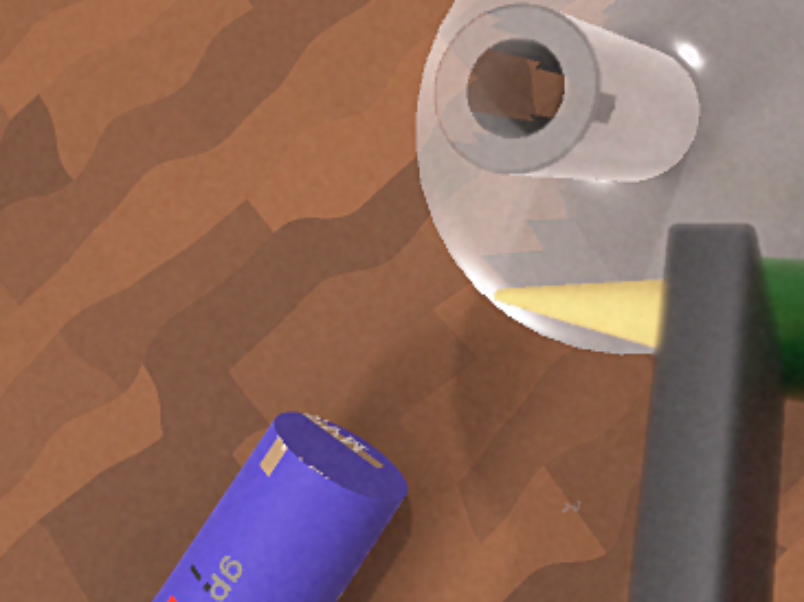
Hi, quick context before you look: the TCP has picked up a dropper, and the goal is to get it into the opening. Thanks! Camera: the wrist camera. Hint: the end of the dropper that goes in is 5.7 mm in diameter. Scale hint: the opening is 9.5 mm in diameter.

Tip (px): (498, 295)
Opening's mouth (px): (515, 87)
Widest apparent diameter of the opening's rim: 103 px
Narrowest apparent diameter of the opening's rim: 95 px
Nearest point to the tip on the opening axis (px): (507, 86)
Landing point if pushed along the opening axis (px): (507, 293)
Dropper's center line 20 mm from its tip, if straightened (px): (419, 308)

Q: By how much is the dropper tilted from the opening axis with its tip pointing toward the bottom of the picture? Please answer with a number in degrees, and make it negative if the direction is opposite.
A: 1

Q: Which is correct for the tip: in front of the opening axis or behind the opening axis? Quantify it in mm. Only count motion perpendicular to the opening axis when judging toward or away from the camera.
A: 0.8 mm in front

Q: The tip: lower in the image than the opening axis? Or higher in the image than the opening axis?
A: Lower

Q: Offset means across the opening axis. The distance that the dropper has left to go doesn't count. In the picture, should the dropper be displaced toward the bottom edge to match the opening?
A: No

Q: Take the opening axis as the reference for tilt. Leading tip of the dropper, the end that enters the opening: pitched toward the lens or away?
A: Away

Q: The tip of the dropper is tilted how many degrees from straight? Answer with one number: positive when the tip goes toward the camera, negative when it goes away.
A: -36°
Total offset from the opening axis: 18.8 mm
